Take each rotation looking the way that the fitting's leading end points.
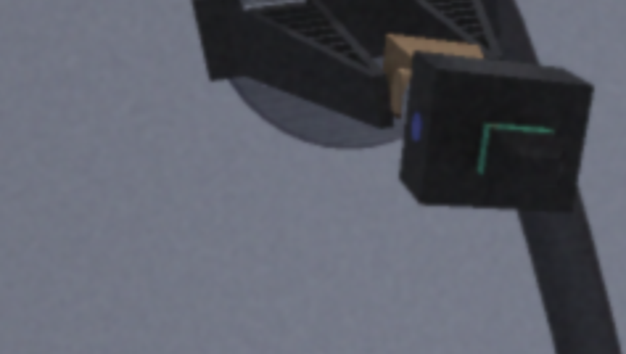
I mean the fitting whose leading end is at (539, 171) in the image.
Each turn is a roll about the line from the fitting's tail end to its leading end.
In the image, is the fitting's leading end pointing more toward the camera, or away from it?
Toward
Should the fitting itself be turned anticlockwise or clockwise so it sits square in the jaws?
Clockwise
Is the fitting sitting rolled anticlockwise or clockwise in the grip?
Anticlockwise
